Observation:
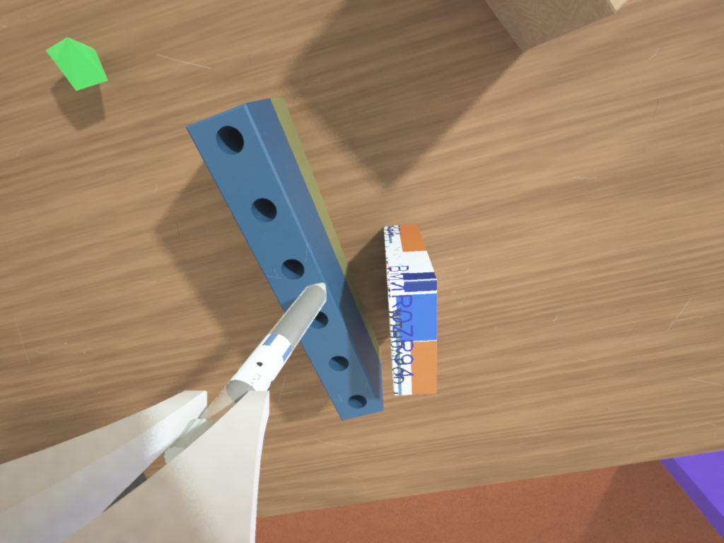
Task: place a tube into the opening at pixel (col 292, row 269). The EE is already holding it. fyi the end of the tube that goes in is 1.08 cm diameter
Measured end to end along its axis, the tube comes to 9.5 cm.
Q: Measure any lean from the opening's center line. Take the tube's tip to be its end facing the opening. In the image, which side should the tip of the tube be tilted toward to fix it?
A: Left
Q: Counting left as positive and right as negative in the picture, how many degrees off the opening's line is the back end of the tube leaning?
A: 14°
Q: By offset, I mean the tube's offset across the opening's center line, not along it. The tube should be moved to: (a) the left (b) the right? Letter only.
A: a
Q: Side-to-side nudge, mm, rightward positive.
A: -16 mm
